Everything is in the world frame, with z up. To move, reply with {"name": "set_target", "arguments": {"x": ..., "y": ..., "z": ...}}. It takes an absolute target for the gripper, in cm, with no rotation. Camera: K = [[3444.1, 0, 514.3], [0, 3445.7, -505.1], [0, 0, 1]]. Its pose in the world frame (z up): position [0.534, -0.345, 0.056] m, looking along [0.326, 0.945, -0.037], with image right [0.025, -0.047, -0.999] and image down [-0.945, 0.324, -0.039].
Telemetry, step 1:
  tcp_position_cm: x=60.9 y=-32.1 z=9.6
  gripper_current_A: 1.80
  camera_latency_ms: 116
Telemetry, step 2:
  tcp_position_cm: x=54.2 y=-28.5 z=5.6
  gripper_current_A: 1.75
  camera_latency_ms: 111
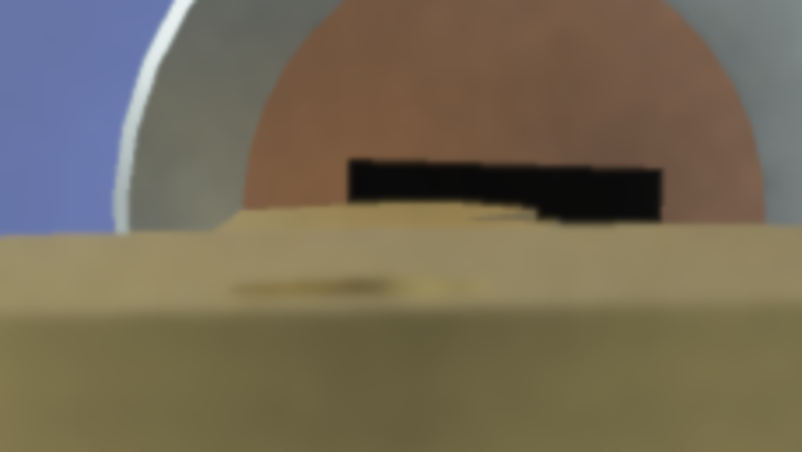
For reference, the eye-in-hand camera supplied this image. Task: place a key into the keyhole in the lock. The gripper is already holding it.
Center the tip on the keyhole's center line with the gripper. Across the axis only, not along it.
{"name": "set_target", "arguments": {"x": 54.3, "y": -28.5, "z": 5.3}}

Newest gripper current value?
1.75 A

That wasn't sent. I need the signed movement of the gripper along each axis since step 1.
x=-6.7 y=3.6 z=-4.0
